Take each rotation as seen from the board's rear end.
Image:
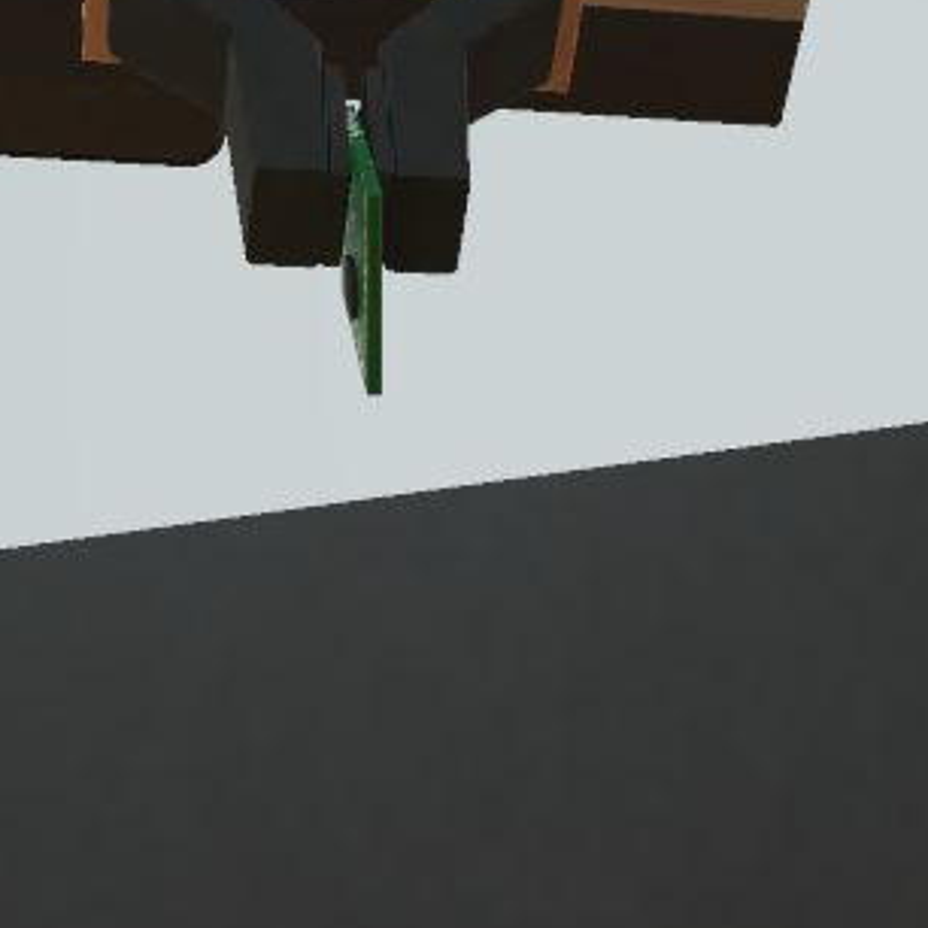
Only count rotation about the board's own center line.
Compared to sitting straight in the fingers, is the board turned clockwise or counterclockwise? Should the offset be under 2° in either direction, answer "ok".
Clockwise
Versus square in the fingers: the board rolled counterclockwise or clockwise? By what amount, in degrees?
4° clockwise
